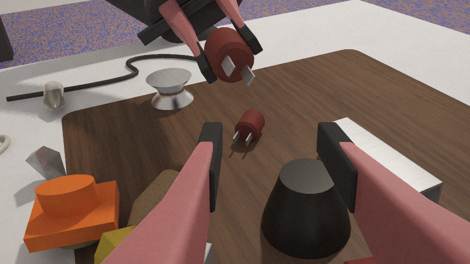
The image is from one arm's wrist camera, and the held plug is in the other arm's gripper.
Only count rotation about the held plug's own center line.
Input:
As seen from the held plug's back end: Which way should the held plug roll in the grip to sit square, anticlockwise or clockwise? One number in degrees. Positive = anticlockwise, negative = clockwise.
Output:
29
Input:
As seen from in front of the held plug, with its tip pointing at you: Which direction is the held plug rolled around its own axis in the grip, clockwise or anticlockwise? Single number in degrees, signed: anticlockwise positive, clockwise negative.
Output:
29
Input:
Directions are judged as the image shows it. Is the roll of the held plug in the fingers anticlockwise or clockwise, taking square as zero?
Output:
anticlockwise
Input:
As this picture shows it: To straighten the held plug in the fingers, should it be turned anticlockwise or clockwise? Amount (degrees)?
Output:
29° clockwise
